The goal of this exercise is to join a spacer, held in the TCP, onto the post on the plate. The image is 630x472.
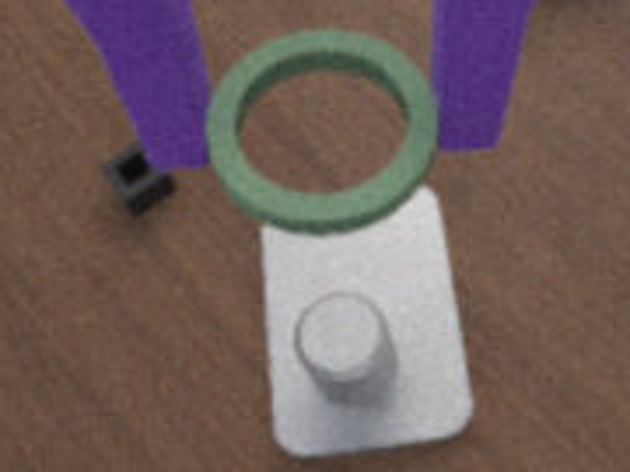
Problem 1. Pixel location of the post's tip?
(339, 332)

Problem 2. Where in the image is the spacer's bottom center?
(323, 138)

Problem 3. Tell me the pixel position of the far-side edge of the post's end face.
(326, 299)

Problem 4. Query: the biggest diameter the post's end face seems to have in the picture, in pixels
79

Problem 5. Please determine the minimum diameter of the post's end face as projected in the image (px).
72

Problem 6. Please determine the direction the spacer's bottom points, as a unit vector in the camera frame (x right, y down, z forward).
[0.08, 0.62, 0.78]

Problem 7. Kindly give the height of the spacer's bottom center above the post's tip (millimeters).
90

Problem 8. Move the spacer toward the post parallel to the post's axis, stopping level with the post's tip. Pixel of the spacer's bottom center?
(394, 357)

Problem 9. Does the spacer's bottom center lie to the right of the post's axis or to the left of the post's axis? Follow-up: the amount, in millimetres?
9 mm right

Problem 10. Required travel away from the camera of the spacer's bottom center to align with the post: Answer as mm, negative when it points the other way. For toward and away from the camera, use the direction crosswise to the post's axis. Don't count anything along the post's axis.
10
